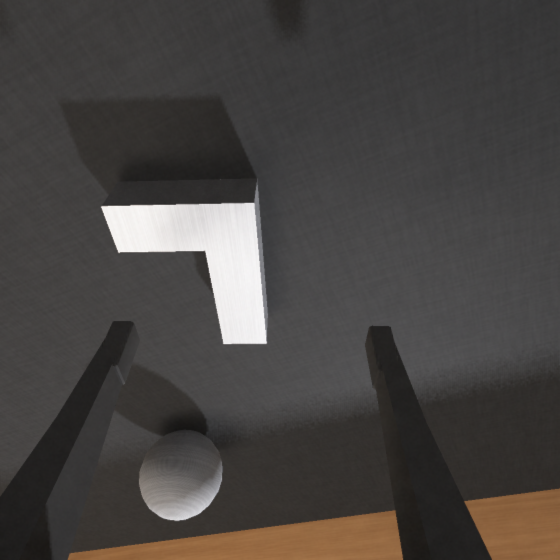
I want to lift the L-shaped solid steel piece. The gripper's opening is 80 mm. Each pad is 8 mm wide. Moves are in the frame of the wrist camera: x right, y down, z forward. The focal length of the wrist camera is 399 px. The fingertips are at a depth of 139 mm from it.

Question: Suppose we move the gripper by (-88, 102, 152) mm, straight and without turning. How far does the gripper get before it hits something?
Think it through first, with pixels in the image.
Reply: Path of the gripper's tip: (252, 333) to (146, 445)
Height above the table: 52 mm to 8 mm
After 176 mm, a finger hits the ball at (210, 465).
Answer: About 176 mm

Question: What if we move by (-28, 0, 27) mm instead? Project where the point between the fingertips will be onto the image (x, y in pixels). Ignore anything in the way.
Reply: (189, 324)
